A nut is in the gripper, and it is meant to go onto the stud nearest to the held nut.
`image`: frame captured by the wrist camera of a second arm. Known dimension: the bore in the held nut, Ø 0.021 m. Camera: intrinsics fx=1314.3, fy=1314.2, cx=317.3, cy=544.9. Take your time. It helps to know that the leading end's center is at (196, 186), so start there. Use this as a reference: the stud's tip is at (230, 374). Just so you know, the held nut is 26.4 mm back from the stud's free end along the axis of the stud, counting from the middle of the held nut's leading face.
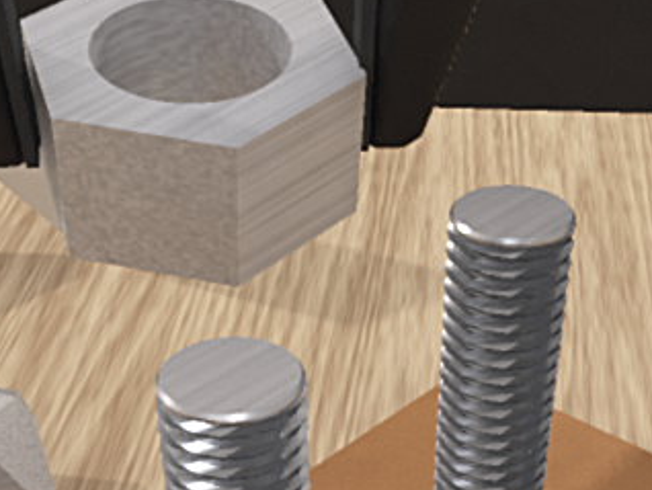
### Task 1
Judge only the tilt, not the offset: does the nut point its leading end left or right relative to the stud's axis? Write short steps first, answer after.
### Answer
Leading end at (196, 186)
10 mm back along its center line: (193, 107)
If it were straight, that would be at (189, 99)
The difference has a component of 3.1 px right
At about 9.32 px/mm, that's 3.1 / 9.32 = 0.3 mm
Its tail end leans asin(0.3 / 10) = 2° that way, so its leading end points left
So: left
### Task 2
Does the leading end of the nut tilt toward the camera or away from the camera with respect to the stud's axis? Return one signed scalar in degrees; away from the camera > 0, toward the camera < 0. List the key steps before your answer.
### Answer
If it were straight, the nut would be seen about 65° from end-on
It's seen about 55° from end-on
Its tail end leans 65 - 55 = 10° toward the camera, so its leading end points away from the camera
So: 10
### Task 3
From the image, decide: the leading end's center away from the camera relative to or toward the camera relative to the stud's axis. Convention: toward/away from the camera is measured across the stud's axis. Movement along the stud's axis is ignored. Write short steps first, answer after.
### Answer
Leading end at (196, 186), stud at (230, 374)
Gap along the axis ≈ 26.4 mm
Pushed straight on, it lands at (212, 383)
Its miss has a component of 7.8 px toward the camera
Scale that way ≈ 4.35 px/mm
Offset = 7.8 / 4.35 = 1.8 mm
So: toward
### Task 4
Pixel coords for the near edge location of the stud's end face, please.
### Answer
(233, 414)
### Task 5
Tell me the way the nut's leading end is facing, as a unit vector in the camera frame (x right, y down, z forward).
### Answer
[-0.04, 0.63, 0.77]
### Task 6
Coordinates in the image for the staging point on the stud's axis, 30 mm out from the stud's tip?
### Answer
(214, 148)
